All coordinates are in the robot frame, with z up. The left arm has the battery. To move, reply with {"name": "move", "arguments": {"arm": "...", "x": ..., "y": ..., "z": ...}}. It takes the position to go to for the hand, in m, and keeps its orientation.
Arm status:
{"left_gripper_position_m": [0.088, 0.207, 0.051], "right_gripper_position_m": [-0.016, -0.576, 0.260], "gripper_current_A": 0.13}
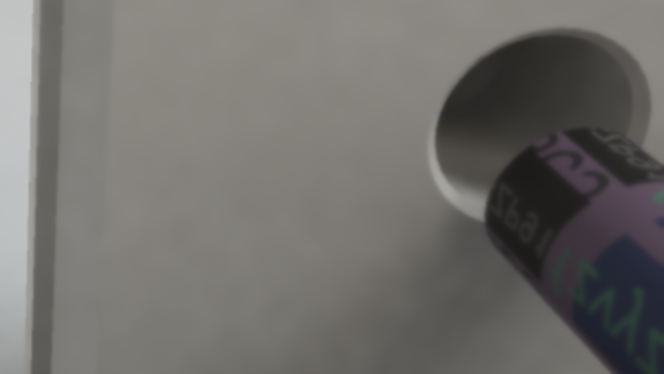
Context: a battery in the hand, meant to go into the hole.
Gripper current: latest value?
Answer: 0.13 A

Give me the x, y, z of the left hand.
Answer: [0.088, 0.207, 0.051]
